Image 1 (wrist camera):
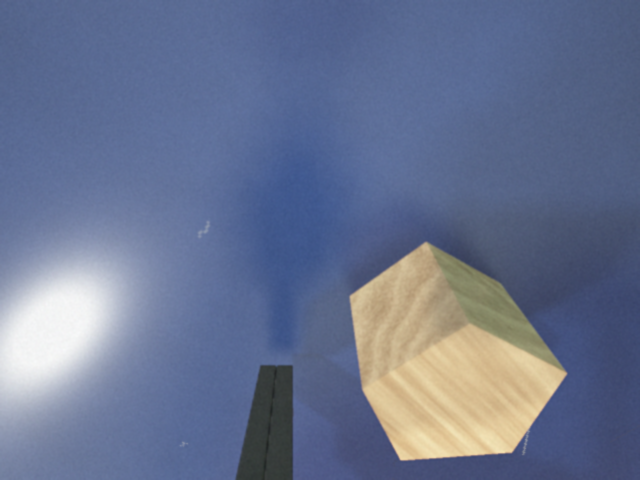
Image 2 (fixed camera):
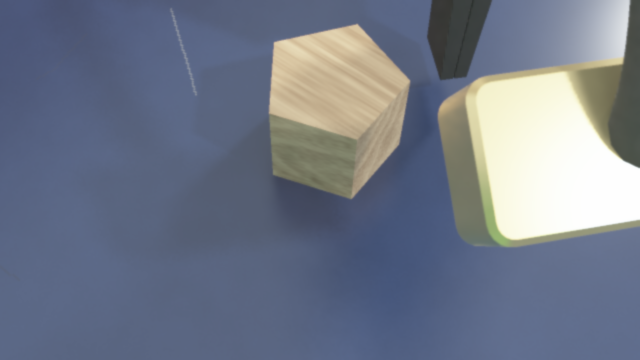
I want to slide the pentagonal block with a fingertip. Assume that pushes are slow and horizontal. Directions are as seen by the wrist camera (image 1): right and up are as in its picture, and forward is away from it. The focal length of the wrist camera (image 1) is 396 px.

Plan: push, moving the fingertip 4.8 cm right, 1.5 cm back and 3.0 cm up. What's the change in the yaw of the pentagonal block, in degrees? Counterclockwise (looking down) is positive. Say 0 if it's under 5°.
-36
